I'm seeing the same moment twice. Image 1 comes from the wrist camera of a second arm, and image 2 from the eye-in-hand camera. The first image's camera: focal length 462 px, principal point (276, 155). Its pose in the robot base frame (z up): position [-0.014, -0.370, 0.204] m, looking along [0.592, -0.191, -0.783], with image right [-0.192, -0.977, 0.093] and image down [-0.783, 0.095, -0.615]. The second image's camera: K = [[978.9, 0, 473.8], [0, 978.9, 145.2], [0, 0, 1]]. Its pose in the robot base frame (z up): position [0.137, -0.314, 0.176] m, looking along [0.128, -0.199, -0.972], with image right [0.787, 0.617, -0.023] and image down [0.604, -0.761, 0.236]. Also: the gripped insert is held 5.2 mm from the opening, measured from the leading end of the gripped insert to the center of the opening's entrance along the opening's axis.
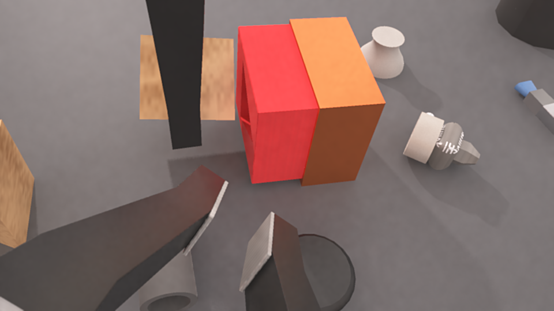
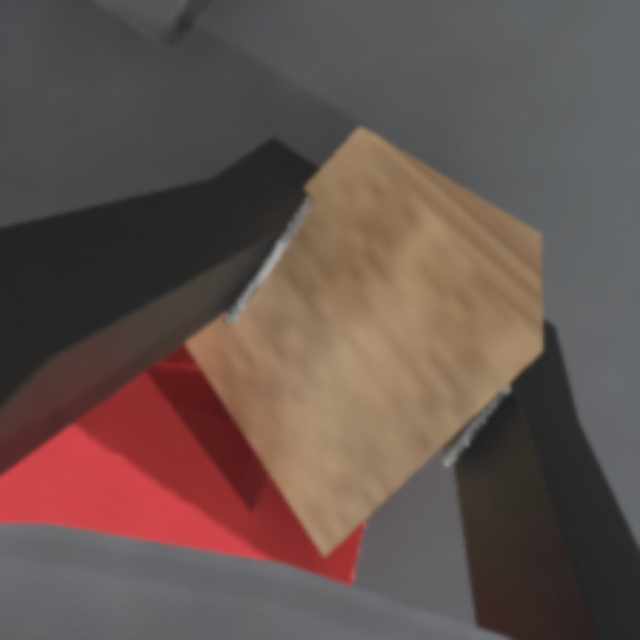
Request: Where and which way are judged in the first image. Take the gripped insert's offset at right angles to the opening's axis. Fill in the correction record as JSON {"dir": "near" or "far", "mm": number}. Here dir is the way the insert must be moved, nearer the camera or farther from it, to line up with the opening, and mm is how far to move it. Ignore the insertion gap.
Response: {"dir": "near", "mm": 5}
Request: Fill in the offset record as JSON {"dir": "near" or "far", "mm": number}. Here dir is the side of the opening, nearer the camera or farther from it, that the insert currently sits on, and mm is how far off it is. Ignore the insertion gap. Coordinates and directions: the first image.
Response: {"dir": "far", "mm": 5}
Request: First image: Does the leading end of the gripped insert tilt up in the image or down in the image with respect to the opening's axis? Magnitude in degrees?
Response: down, 5.2°
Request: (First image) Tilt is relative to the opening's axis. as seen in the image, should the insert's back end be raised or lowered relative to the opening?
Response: it should be lowered.
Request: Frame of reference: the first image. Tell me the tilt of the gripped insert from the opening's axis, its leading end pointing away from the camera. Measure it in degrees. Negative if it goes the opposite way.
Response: -0.7
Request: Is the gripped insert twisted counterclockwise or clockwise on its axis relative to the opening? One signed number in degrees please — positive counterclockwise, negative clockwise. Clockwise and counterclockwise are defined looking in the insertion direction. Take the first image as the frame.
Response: 0.0
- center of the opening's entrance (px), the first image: (244, 106)
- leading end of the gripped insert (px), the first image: (231, 85)
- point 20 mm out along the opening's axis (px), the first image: (205, 109)
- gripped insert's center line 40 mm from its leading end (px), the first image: (152, 84)
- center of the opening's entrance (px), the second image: (222, 394)
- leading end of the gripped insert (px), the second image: (293, 423)
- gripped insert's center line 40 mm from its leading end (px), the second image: (461, 254)
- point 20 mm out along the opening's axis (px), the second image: (293, 304)
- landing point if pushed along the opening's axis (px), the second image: (274, 447)
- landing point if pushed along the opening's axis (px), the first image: (241, 85)
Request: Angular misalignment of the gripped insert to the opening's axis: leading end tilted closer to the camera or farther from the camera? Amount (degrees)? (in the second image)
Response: farther, 2.6°
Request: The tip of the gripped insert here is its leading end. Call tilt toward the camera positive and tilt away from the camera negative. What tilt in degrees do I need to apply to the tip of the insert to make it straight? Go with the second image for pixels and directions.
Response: +2.6°
